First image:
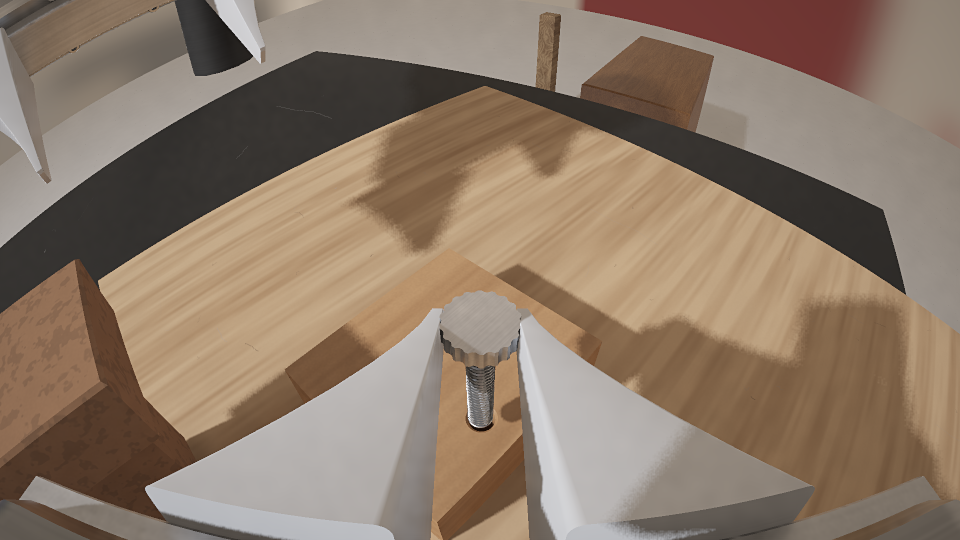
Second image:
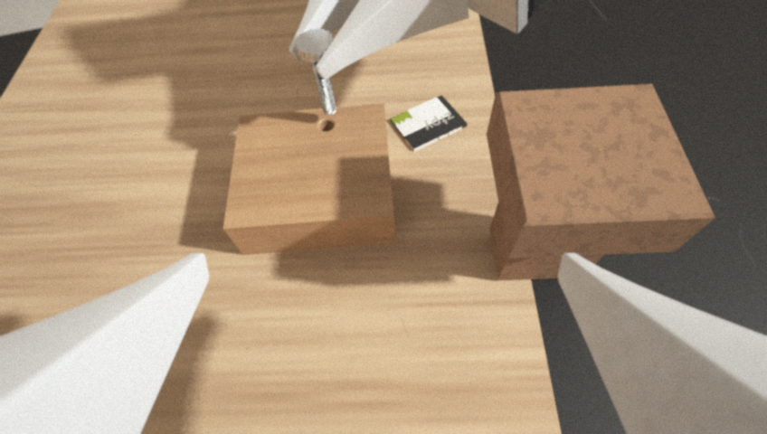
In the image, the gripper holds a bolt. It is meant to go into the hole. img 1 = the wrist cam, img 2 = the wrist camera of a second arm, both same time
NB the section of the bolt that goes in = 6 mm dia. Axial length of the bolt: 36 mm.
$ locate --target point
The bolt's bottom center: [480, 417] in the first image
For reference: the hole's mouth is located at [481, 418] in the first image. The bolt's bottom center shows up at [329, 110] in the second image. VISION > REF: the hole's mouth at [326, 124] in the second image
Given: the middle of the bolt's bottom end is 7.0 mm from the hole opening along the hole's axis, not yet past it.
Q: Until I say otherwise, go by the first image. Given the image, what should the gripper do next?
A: Shift the bolt 3.4 mm away from the camera. Then slide it straight in.
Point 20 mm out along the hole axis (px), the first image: [482, 375]
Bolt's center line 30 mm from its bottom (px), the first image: [480, 340]
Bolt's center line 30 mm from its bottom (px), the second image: [317, 53]
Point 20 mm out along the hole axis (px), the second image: [318, 91]
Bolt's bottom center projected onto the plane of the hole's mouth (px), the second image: [332, 121]
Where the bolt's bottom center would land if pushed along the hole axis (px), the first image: [480, 430]
